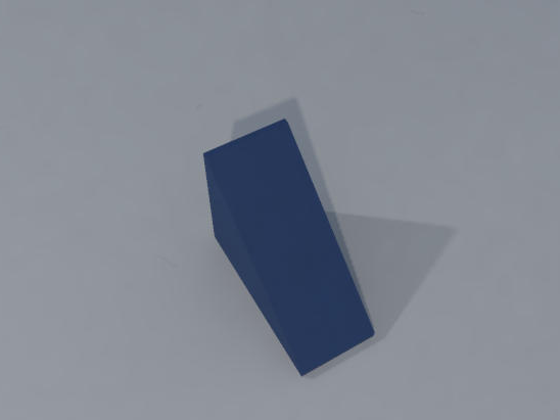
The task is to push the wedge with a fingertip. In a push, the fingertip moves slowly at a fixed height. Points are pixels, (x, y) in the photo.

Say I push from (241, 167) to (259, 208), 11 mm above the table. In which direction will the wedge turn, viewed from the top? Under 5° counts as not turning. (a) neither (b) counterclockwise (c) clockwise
a
